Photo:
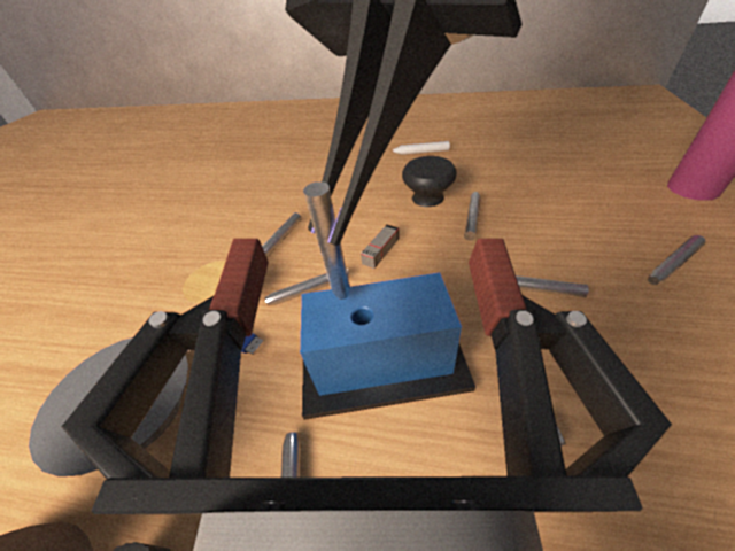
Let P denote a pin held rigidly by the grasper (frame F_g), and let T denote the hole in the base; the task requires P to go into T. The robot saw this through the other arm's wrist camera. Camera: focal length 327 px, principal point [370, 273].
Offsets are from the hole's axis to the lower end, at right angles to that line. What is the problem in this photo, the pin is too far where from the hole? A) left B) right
A
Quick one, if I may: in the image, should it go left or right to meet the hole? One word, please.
right
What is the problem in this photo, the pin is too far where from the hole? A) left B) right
A
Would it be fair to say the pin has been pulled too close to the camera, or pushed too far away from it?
pushed
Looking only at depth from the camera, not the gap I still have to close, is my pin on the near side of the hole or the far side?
It's on the far side.
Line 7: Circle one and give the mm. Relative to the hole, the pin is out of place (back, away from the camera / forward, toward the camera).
Back, away from the camera, 16.3 mm
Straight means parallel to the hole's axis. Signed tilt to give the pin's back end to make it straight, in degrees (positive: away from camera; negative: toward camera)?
+2.9°
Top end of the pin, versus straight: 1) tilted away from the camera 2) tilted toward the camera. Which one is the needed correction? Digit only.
1
